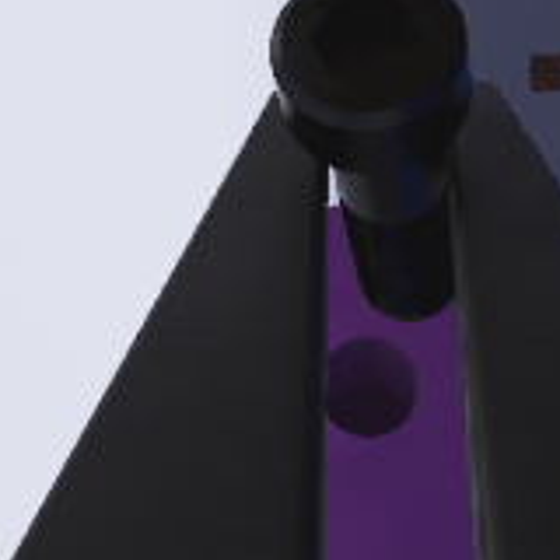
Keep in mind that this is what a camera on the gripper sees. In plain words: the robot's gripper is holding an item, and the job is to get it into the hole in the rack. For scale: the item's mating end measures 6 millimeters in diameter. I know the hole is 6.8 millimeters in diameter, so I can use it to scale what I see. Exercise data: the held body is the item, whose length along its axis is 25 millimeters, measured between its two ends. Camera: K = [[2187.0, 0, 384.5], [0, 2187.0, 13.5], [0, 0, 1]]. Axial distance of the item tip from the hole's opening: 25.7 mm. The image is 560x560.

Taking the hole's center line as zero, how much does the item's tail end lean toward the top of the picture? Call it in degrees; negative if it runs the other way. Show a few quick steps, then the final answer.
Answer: Tip at [410, 276]
20 mm back along its center line: [377, 96]
If it were straight, that would be at [418, 161]
The difference has a component of 67.3 px toward the top of the picture
At about 19.62 px/mm, that's 67.3 / 19.62 = 3.4 mm
Its tail end leans asin(3.4 / 20) = 10° that way, so its tip points toward the bottom of the picture
=> 10
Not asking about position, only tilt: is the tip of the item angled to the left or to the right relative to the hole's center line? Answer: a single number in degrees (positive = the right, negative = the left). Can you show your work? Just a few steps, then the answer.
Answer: Tip at [410, 276]
20 mm back along its center line: [377, 96]
If it were straight, that would be at [418, 161]
The difference has a component of 40.2 px to the left
At about 20.8 px/mm, that's 40.2 / 20.8 = 1.9 mm
Its tail end leans asin(1.9 / 20) = 5° that way, so its tip points to the right
=> 5
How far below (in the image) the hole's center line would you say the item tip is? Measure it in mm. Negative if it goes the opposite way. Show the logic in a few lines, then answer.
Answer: Tip at [410, 276], hole at [368, 386]
Gap along the axis ≈ 25.7 mm
Pushed straight in, it lands at [403, 380]
Its miss has a component of 5.7 px toward the top of the picture
Scale that way ≈ 14.76 px/mm
Offset = 5.7 / 14.76 = 0.4 mm
=> -0.4
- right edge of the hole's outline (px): [418, 386]
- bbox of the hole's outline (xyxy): [317, 337, 418, 436]
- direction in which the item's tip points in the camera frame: [0.09, 0.54, 0.84]
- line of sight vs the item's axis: 26°
